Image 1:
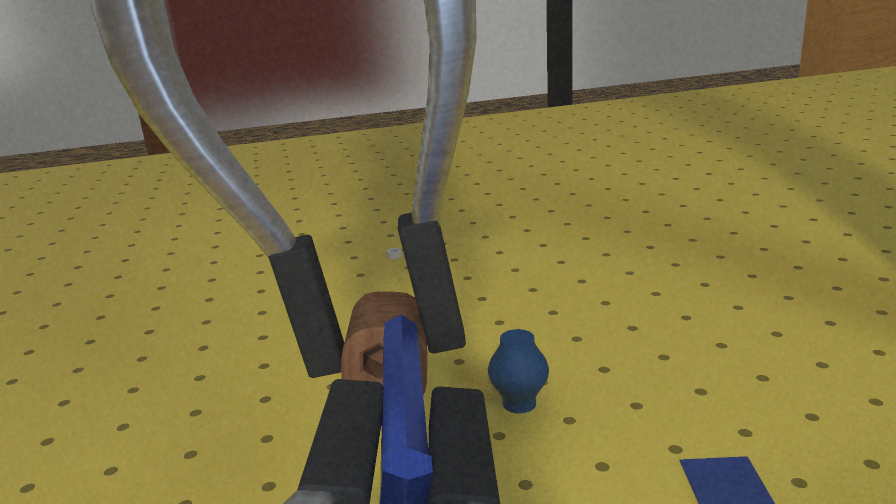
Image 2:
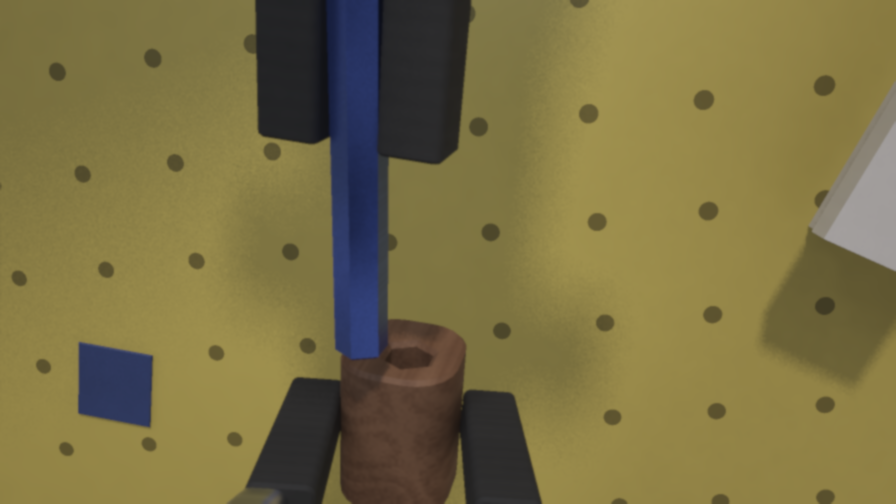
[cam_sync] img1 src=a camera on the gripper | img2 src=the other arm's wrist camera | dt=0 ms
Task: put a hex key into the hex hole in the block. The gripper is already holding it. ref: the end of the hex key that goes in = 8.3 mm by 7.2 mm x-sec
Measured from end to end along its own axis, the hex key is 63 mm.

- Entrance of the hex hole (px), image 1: [379, 363]
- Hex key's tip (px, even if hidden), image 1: [400, 330]
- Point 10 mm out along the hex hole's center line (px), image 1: [376, 382]
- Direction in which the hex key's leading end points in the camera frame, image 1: [-0.08, -0.28, 0.96]
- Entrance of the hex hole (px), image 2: [409, 354]
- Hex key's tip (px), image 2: [361, 349]
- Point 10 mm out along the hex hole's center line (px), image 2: [411, 301]
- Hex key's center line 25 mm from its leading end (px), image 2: [360, 195]
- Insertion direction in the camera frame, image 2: [-0.06, 0.93, 0.37]
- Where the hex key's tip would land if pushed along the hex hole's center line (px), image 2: [361, 380]
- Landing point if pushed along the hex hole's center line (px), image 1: [400, 321]
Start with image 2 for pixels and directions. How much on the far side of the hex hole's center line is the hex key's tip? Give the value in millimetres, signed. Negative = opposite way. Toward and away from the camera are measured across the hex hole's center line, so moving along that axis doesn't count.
-9
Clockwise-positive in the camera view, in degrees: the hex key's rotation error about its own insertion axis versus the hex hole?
3°
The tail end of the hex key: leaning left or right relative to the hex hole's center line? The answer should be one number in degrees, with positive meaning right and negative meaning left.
-1
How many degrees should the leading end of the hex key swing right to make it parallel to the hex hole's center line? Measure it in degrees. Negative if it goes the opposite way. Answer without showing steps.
-1
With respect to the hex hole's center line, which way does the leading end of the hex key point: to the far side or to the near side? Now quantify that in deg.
2° to the near side
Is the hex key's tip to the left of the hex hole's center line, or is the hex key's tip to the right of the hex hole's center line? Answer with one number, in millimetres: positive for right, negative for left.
-8
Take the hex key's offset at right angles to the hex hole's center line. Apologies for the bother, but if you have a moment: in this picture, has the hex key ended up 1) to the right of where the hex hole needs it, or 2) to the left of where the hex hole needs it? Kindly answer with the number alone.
2
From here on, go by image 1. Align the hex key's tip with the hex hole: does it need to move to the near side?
No
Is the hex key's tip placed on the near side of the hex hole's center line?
Yes
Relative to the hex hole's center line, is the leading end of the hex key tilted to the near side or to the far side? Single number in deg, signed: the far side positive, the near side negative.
-1
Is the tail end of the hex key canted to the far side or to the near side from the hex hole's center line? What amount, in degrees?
1° to the far side
